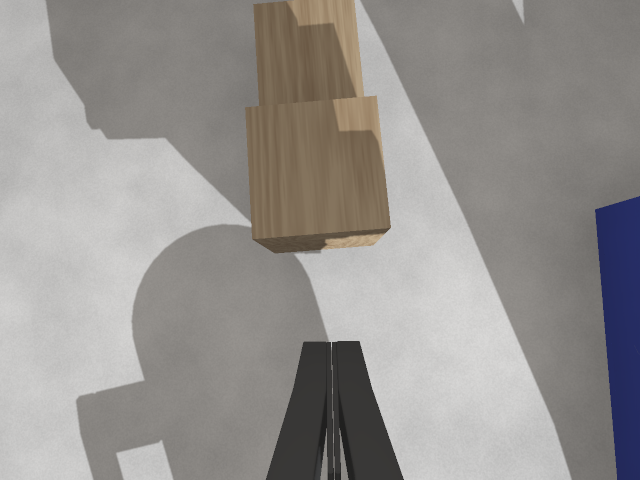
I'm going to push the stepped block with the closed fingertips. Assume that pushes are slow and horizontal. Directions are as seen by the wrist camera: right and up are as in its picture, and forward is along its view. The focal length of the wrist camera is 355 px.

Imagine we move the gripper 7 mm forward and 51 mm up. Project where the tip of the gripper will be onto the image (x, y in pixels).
(330, 203)

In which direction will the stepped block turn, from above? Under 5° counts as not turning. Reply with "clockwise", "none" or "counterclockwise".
none
